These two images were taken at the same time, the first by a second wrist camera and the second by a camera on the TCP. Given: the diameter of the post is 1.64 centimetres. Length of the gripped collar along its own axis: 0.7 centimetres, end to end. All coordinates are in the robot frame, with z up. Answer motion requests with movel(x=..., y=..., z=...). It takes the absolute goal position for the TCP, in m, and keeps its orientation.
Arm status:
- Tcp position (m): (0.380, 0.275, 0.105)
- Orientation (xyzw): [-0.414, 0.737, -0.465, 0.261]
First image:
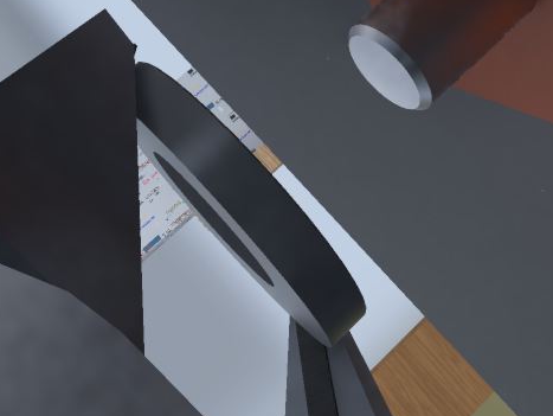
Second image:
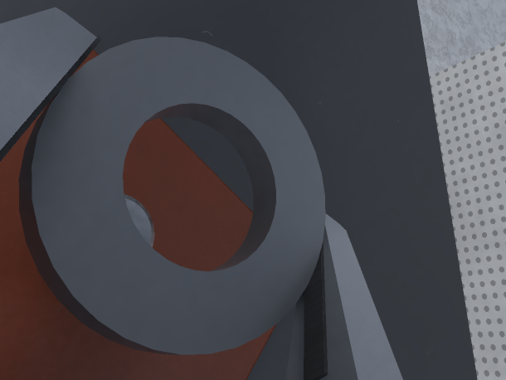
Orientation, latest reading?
[-0.414, 0.737, -0.465, 0.261]
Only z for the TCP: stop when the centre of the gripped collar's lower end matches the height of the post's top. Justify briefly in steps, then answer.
Now at (0.380, 0.275, 0.105)
Move by (0.000, 0.000, -0.026)
x: 0.380 + 0.000 = 0.380
y: 0.275 + 0.000 = 0.275
z: 0.105 - 0.026 = 0.079
Answer: movel(x=0.380, y=0.275, z=0.079)
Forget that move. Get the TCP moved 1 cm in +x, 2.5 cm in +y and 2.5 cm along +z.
movel(x=0.390, y=0.300, z=0.130)
